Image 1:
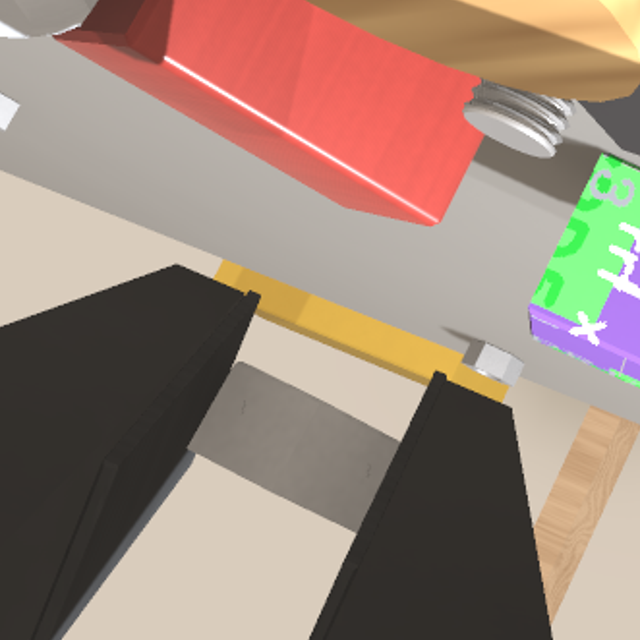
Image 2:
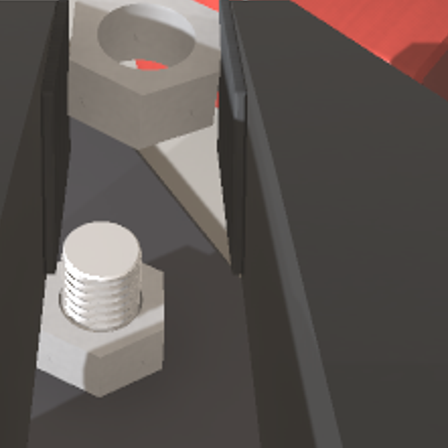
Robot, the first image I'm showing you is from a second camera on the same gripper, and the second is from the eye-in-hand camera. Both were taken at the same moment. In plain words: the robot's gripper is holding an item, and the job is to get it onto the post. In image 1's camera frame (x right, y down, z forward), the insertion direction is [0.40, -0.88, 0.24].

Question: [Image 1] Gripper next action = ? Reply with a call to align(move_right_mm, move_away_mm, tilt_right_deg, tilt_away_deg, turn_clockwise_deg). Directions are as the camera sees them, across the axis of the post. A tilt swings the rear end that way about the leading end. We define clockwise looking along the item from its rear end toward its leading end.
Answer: align(3.3, 2.3, 2, 0, 0)
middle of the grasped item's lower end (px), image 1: [322, 403]
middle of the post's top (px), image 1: [507, 135]
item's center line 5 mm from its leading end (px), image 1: [286, 467]
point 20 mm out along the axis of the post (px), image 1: [387, 375]
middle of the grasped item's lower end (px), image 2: [141, 92]
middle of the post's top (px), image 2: [101, 249]
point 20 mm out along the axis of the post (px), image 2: [104, 103]
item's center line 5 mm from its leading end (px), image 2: [145, 51]
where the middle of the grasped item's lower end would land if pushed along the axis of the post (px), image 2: [134, 268]
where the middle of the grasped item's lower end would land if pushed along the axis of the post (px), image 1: [470, 109]
